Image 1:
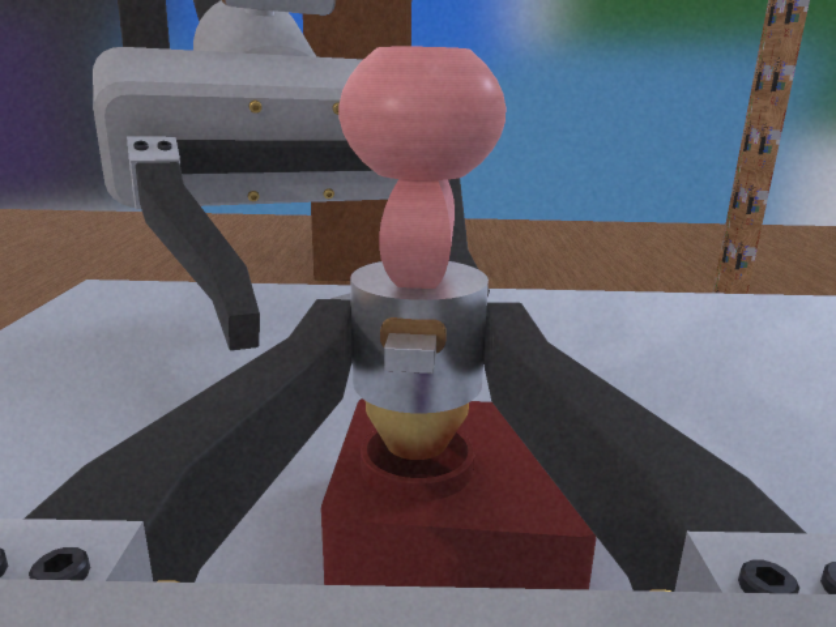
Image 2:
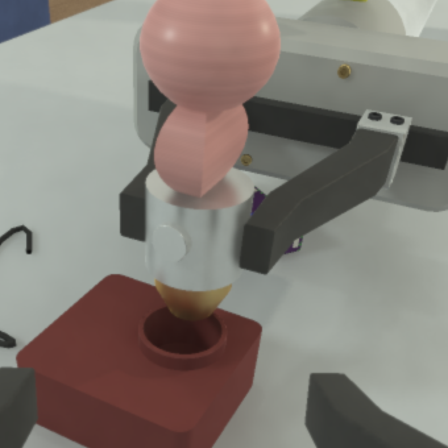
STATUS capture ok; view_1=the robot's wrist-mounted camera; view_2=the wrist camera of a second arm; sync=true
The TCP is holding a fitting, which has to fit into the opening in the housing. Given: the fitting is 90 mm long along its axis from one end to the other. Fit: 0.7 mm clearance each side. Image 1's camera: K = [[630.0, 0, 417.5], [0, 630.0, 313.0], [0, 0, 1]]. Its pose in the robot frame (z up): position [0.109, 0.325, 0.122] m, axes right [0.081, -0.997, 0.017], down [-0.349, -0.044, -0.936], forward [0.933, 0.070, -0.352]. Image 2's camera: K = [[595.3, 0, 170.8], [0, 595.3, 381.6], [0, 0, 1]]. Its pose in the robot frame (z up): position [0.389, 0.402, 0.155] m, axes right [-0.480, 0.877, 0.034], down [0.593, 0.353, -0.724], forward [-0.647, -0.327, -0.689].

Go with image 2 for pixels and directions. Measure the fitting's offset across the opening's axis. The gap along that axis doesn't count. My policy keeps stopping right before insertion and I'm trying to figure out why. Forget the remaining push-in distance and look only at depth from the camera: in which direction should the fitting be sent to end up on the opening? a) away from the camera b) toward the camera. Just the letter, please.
b
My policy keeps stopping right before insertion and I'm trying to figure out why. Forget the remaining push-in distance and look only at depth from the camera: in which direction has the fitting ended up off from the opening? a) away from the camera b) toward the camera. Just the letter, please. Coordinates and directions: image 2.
a
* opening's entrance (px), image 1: (417, 448)
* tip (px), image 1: (416, 442)
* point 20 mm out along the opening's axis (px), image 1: (418, 378)
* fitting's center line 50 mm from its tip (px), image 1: (420, 246)
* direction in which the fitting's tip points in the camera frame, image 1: [-0.02, 0.94, 0.35]
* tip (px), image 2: (191, 306)
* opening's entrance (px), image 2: (182, 328)
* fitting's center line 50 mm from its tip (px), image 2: (201, 158)
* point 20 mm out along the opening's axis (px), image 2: (185, 277)
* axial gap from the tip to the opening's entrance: 5.1 mm
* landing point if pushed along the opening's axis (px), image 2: (190, 319)
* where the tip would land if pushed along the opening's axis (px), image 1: (416, 460)
